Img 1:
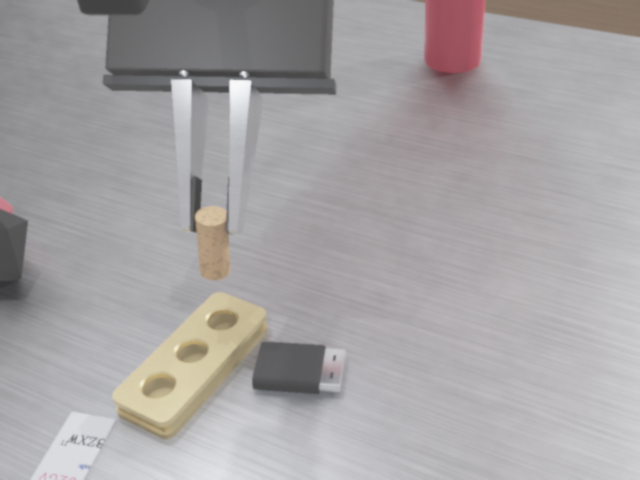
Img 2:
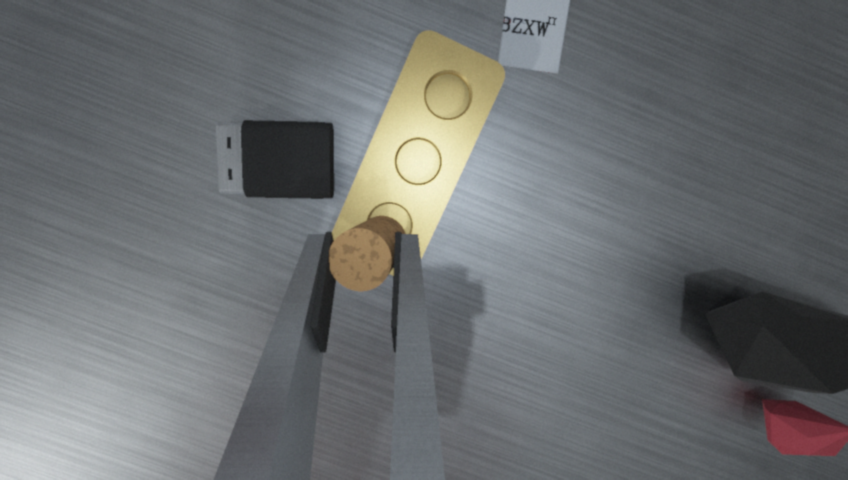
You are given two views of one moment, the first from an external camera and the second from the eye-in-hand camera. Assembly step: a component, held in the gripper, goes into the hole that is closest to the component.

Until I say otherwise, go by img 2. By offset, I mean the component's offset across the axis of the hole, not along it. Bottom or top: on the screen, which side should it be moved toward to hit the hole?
top
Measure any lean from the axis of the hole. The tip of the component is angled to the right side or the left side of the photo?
It is angled to the right side.
